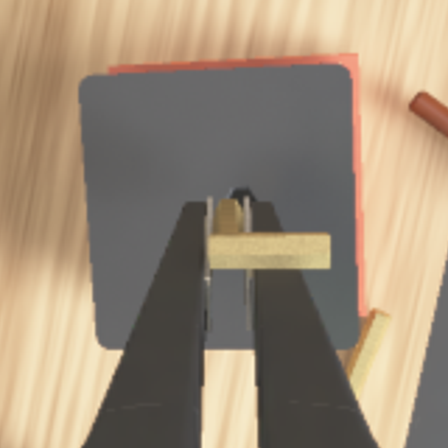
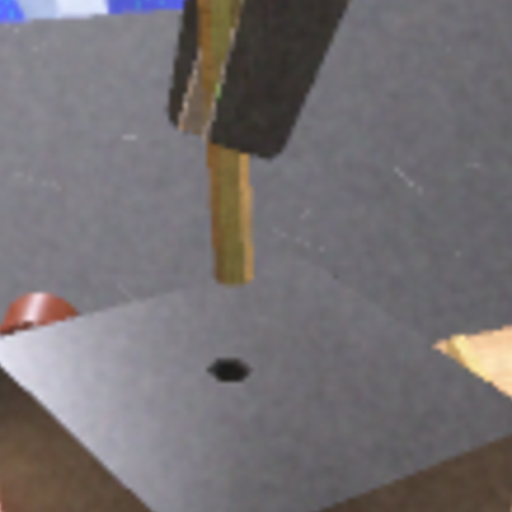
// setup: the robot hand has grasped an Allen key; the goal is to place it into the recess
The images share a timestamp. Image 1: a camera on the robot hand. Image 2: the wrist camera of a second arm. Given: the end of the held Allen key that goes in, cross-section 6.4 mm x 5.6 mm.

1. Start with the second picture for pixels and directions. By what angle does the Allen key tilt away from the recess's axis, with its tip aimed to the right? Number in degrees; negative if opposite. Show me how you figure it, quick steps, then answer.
Tip at [234, 281]
30 mm back along its center line: [224, 94]
If it were straight, that would be at [246, 101]
The difference has a component of 22.2 px to the left
At about 6.72 px/mm, that's 22.2 / 6.72 = 3.3 mm
Its tail end leans asin(3.3 / 30) = 6° that way, so its tip points to the right
So: 6

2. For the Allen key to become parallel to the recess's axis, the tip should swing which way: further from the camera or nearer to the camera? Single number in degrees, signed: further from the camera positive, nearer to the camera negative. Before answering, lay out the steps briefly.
If it were straight, the Allen key would be seen about 62° from end-on
It's seen about 68° from end-on
Its tail end leans 68 - 62 = 6° further from the camera, so its tip points nearer to the camera
So: 6
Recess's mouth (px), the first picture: [240, 201]
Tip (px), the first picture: [228, 211]
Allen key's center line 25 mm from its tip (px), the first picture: [228, 229]
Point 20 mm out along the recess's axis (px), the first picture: [229, 216]
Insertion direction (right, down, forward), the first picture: [0.14, -0.13, 0.98]
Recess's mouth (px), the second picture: [229, 369]
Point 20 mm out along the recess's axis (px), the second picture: [236, 265]
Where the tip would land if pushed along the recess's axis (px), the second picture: [227, 372]
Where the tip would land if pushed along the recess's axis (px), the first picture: [238, 198]
